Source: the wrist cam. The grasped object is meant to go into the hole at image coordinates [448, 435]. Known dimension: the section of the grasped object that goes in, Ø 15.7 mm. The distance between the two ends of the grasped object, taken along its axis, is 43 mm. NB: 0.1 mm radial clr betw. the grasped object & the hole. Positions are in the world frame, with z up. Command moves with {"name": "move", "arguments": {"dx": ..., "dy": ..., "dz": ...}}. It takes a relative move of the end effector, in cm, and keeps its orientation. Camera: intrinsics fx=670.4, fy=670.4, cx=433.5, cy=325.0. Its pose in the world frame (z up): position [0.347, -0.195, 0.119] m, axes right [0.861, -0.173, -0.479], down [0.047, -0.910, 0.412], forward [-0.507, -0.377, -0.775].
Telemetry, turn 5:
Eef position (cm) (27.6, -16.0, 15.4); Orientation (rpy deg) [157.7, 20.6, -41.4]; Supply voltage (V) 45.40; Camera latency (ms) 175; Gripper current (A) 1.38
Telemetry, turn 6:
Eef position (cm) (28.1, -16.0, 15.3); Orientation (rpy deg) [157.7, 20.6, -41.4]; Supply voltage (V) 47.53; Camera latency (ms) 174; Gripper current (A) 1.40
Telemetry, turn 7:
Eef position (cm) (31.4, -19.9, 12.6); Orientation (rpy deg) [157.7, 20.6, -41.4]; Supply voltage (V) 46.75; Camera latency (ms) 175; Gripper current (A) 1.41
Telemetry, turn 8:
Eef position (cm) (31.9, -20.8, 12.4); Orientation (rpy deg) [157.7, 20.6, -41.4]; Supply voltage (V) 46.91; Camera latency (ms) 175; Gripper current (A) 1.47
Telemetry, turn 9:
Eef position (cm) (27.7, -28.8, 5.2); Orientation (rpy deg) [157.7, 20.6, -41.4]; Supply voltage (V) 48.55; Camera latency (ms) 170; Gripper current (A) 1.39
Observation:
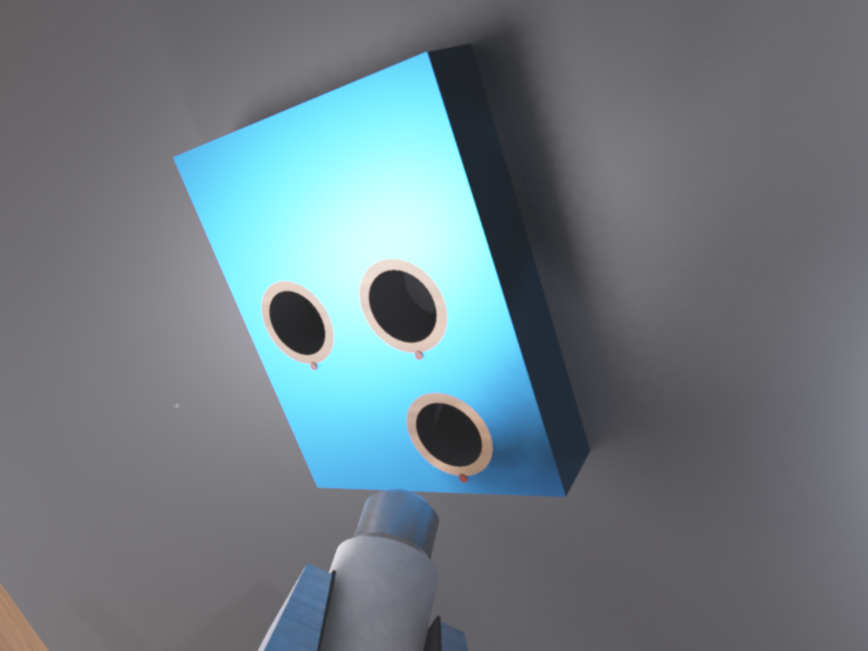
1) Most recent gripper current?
1.39 A

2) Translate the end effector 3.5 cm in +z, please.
{"name": "move", "arguments": {"dx": 0.0, "dy": 0.0, "dz": 3.5}}

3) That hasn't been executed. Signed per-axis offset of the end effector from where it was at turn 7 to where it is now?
(-3.7, -8.9, -7.4)
